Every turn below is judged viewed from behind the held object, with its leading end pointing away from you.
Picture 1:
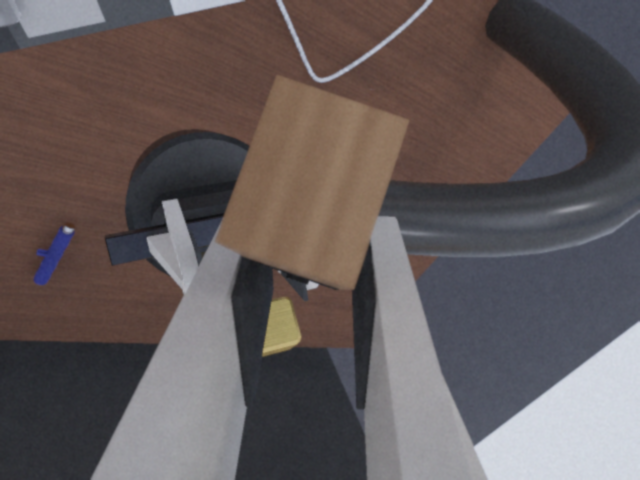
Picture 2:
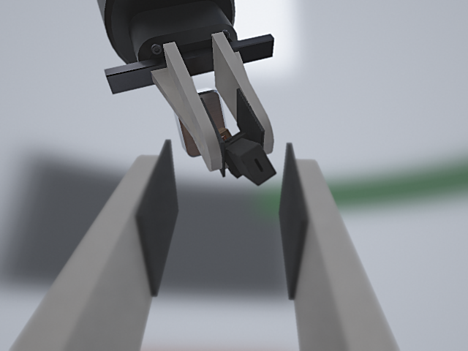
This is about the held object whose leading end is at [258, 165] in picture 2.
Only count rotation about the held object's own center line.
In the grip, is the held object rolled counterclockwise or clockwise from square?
Clockwise
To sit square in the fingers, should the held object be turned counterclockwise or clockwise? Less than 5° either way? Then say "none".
Counterclockwise
